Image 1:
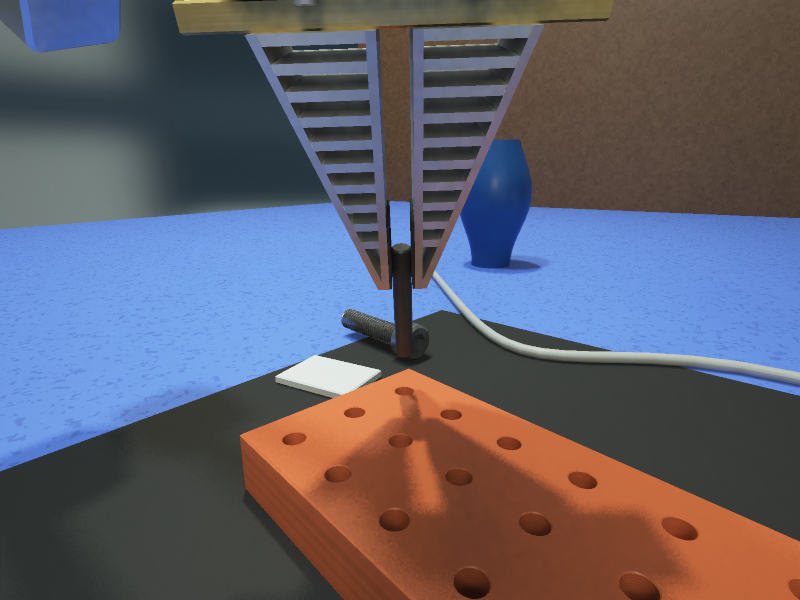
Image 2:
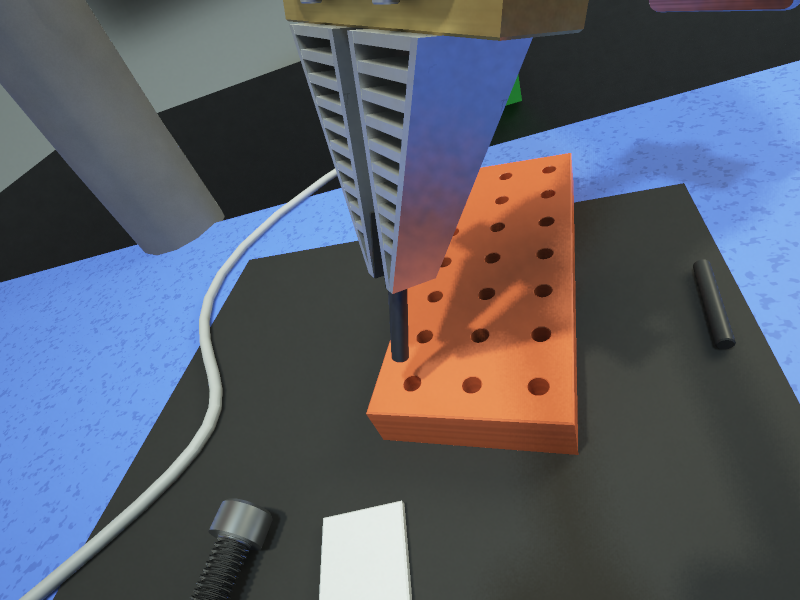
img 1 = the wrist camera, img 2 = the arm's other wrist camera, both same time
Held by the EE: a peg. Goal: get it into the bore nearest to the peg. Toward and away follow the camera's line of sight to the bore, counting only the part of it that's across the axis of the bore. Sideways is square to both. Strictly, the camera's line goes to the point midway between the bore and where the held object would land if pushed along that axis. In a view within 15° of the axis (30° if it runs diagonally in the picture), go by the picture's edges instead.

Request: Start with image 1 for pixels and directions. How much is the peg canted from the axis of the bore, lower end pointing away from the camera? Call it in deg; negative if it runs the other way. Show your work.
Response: If it were straight, the peg would be seen about 68° from end-on
It's seen about 49° from end-on
Its upper end leans 68 - 49 = 19° nearer to the camera, so its lower end points further from the camera
So: +19
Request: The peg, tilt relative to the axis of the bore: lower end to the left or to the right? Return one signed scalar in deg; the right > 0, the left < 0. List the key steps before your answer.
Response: Lower end at (404, 352)
30 mm back along its center line: (402, 278)
If it were straight, that would be at (404, 266)
The difference has a component of 2.1 px to the left
At about 3.16 px/mm, that's 2.1 / 3.16 = 0.7 mm
Its upper end leans asin(0.7 / 30) = 1° that way, so its lower end points to the right
So: +1
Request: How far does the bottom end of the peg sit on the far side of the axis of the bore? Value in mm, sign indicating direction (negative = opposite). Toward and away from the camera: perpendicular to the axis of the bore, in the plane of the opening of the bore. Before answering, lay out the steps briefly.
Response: Image 1: lower end at (404, 352), bore at (404, 390)
Image 2: lower end at (400, 357), bore at (412, 383)
Let g be the gap along the axis, d the offset away from image 1's camera, and s the offset to the right in image 1
s ≈ 0.0 mm
In image 1 it looks 12.8 mm out along the axis: 0.89 g + 0.45 d = 12.8
In image 2 it looks 0.4 mm across the axis (right is positive): -0.98 d - 0.2 s = 0.4
Solving: g = 14.6 mm, d = -0.4 mm
So: -0.4
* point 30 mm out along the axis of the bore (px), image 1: (404, 309)
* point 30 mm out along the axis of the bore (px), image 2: (384, 328)
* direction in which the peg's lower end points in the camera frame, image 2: [0.03, 0.83, 0.56]
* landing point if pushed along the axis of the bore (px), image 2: (412, 382)
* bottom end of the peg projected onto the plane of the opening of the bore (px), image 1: (404, 391)
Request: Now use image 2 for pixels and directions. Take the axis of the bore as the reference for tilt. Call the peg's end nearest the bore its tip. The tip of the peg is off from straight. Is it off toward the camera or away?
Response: toward
